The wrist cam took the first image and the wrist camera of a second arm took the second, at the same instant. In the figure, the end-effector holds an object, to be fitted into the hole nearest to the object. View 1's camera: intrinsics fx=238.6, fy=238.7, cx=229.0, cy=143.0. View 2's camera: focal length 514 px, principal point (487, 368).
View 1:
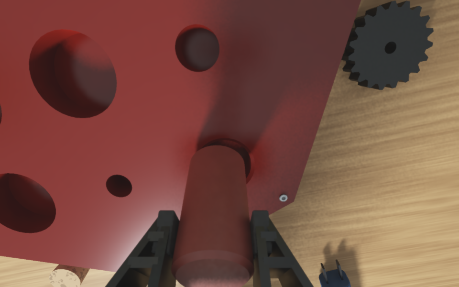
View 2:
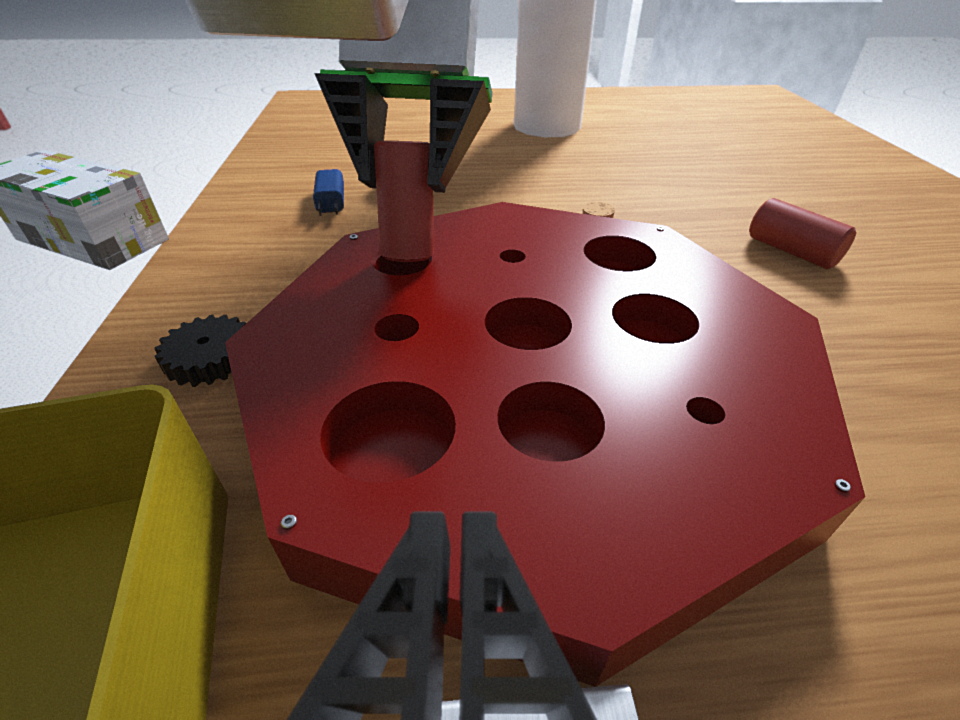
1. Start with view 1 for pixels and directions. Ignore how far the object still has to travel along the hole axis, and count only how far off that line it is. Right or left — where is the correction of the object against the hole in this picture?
Right
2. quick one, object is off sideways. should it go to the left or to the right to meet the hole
to the right
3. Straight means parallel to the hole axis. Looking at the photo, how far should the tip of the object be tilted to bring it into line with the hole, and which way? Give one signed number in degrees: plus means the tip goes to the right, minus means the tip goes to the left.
2.1°
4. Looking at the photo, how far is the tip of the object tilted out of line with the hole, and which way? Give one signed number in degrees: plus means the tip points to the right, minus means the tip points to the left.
-2.1°
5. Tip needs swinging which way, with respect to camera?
Away from the camera.
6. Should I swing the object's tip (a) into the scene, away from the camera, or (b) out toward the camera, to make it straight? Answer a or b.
a
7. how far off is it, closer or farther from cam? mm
closer, 2.8 mm
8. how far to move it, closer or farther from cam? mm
farther, 2.8 mm
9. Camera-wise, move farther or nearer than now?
Farther
